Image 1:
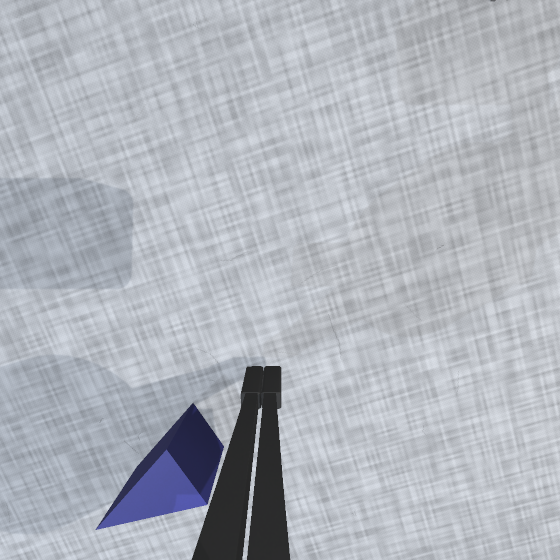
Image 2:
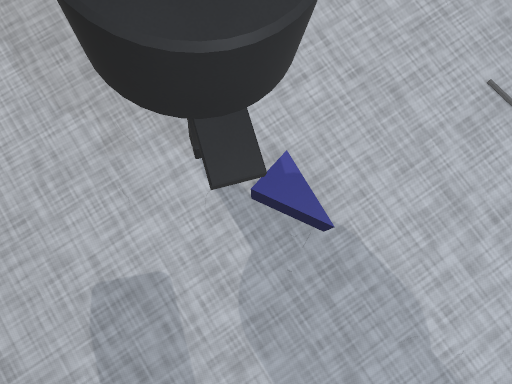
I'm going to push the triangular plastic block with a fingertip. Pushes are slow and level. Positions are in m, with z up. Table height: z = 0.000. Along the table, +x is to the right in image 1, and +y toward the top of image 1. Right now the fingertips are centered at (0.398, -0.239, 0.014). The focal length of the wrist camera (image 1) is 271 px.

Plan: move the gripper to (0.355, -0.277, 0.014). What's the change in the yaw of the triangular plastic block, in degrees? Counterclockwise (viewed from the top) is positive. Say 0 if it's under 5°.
17

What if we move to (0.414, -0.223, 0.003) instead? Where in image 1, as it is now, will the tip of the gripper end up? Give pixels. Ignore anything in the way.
(293, 335)

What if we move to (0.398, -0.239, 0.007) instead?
(264, 366)

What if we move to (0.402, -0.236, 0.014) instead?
(270, 367)

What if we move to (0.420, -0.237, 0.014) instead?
(306, 369)
